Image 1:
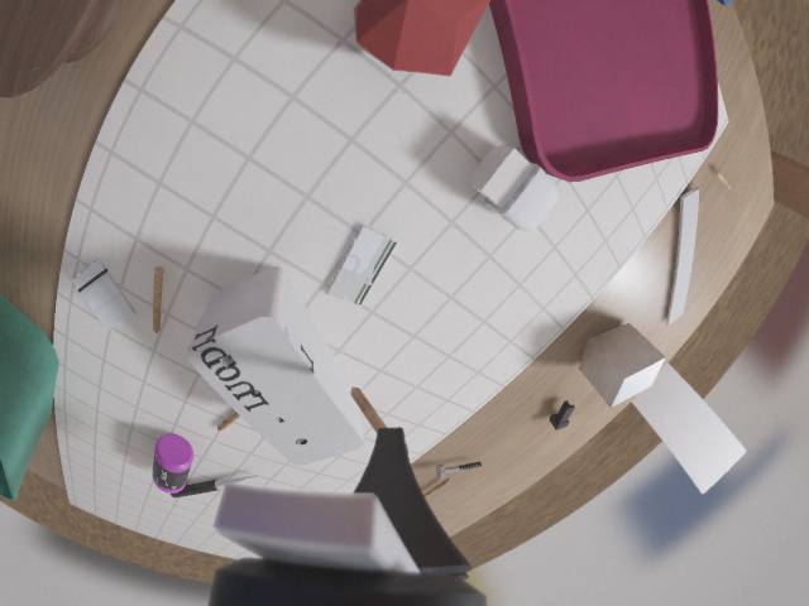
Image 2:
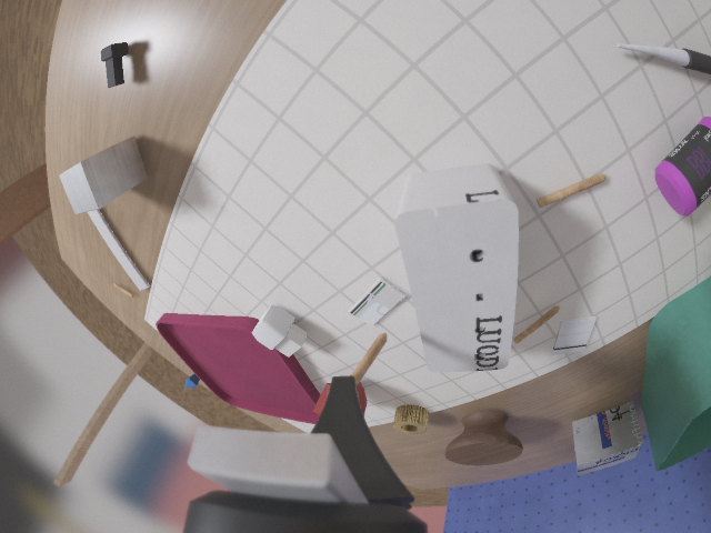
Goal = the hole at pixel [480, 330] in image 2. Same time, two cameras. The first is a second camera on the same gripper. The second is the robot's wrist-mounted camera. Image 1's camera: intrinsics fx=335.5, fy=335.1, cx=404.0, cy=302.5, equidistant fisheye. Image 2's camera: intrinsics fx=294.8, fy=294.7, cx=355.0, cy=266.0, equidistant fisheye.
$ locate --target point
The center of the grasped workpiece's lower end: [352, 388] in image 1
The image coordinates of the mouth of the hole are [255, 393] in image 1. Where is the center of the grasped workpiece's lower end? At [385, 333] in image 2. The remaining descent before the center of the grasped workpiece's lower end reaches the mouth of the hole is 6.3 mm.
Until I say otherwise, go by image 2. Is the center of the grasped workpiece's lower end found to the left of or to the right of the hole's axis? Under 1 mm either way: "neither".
Left
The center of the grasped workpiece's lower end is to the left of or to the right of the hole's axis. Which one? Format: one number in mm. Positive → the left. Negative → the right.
+38.3
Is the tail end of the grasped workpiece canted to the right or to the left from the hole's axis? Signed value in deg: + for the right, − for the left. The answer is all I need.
-17.7
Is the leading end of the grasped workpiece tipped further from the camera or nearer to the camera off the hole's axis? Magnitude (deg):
Nearer, 0.5°
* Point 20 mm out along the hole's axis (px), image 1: [251, 435]
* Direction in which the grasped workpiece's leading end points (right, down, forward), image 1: [-0.51, -0.43, 0.75]
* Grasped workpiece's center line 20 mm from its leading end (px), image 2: [360, 371]
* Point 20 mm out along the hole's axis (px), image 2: [482, 371]
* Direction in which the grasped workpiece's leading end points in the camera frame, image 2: [0.52, -0.56, 0.64]
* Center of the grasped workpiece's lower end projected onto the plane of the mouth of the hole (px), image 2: [388, 322]
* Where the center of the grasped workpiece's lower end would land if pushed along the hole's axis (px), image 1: [350, 376]
